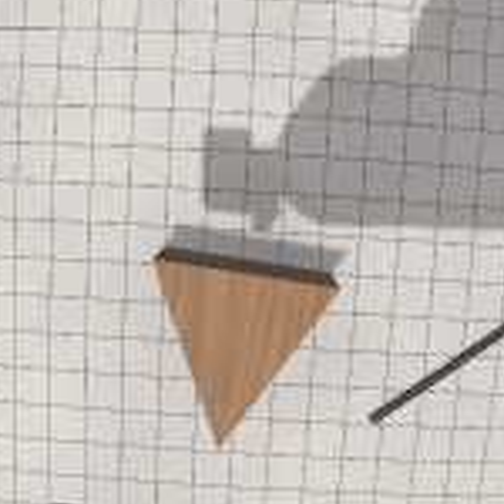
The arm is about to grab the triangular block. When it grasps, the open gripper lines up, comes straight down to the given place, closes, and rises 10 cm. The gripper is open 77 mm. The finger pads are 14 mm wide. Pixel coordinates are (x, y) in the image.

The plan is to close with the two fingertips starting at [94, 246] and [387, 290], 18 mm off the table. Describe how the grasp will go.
It's held firmly, and lifts cleanly.
